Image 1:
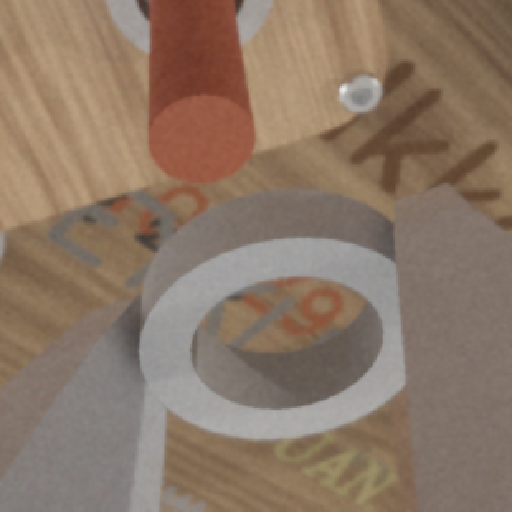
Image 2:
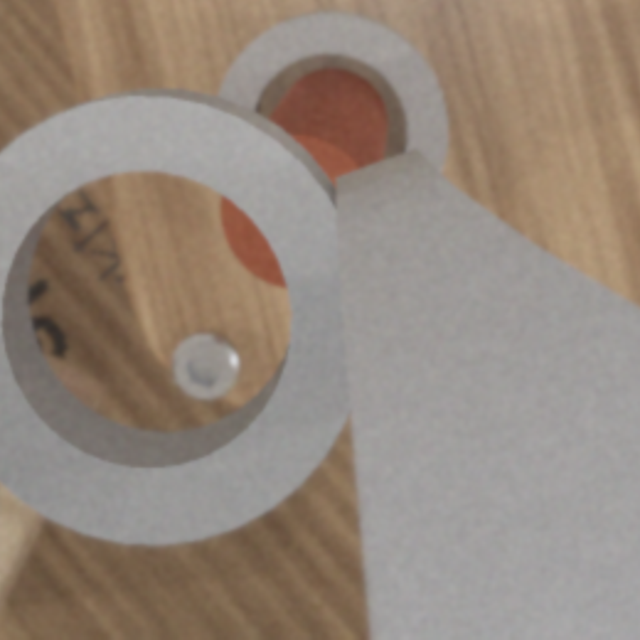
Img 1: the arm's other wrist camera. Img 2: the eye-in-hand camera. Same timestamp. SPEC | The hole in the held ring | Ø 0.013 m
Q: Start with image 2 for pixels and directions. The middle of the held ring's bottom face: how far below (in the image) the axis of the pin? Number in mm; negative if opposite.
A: -0.2

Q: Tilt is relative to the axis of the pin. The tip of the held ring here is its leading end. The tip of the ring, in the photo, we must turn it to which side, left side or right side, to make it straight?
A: right

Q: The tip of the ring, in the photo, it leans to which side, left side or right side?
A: left

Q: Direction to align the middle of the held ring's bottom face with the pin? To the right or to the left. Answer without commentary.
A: Right

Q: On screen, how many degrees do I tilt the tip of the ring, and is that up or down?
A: 3°, up

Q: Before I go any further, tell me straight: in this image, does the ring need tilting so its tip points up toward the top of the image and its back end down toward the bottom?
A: Yes
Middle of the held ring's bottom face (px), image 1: [282, 291]
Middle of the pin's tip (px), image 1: [202, 140]
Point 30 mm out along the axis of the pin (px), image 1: [224, 427]
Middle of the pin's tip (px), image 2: [297, 212]
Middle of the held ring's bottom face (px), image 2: [161, 293]
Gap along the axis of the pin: 19.1 mm
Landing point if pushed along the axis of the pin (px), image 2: [219, 206]
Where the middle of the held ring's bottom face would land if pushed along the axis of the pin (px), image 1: [256, 137]

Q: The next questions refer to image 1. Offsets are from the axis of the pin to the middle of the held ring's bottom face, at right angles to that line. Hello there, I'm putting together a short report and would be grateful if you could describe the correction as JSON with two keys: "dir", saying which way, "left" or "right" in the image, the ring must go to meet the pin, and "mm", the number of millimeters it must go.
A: {"dir": "left", "mm": 4.8}

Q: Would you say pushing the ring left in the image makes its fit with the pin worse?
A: No
